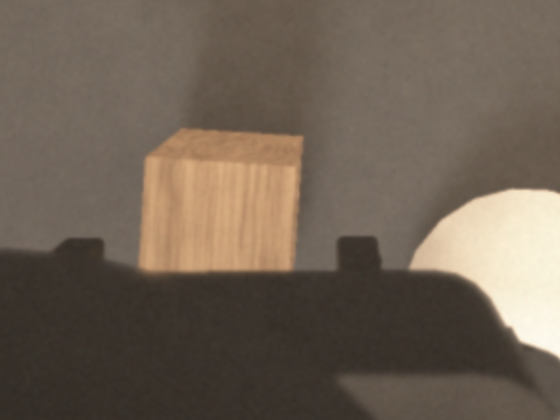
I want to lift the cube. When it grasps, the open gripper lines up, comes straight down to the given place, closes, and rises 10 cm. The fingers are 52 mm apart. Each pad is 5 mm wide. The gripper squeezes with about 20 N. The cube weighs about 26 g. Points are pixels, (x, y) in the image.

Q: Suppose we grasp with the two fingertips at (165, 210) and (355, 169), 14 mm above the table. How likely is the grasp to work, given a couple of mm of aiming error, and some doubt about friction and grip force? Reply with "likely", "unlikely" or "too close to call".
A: too close to call
